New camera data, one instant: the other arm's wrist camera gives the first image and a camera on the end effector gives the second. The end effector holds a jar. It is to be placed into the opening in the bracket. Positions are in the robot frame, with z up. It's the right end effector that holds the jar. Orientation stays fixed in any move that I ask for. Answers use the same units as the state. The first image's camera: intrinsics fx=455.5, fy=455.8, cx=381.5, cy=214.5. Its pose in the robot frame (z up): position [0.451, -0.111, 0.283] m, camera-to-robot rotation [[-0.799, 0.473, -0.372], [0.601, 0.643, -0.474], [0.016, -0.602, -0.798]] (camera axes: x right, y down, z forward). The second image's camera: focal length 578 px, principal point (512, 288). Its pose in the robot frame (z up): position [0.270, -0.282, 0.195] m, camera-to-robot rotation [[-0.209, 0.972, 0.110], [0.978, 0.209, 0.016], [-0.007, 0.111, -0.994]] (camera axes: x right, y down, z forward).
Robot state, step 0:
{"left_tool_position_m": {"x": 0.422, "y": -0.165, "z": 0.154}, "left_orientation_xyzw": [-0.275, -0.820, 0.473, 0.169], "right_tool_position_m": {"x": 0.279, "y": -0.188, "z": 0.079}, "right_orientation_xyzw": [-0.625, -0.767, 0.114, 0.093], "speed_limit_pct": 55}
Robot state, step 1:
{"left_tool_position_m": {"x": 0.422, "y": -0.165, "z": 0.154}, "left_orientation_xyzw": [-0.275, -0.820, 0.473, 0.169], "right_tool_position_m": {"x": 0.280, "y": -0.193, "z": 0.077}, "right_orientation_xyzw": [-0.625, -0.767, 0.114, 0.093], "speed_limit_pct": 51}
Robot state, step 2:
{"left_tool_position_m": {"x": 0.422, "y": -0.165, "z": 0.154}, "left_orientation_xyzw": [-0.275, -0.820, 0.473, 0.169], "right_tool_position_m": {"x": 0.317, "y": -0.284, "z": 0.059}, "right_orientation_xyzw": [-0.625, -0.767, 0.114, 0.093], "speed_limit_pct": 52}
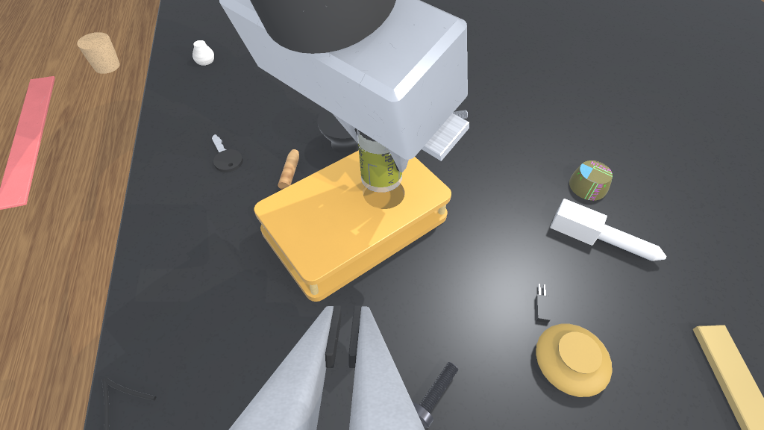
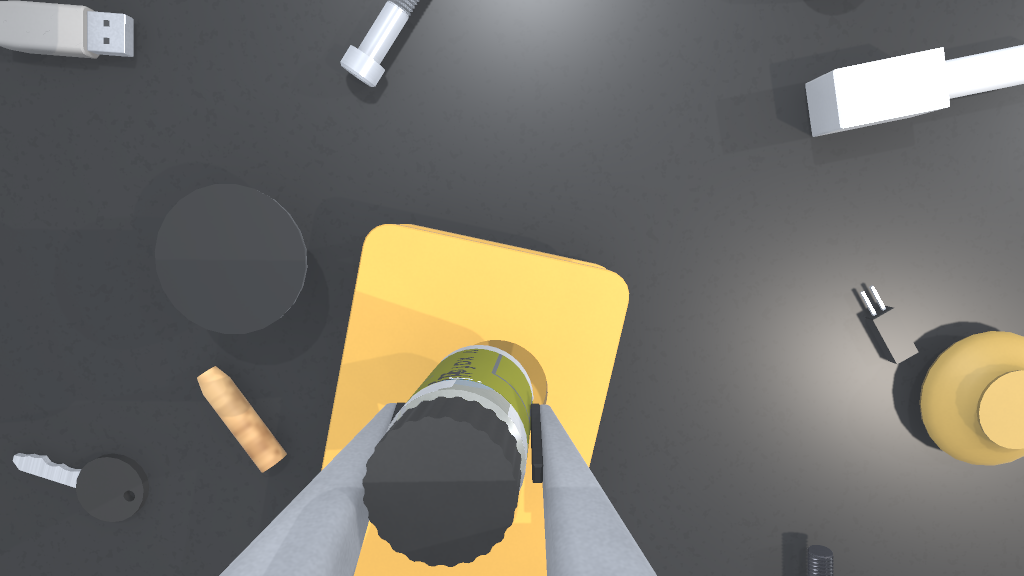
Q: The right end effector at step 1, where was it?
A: {"x": 0.280, "y": -0.193, "z": 0.077}

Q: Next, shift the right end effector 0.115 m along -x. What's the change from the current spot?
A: {"x": -0.115, "y": 0.000, "z": 0.000}

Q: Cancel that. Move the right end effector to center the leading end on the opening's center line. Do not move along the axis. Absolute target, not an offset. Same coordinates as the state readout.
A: {"x": 0.318, "y": -0.280, "z": 0.059}
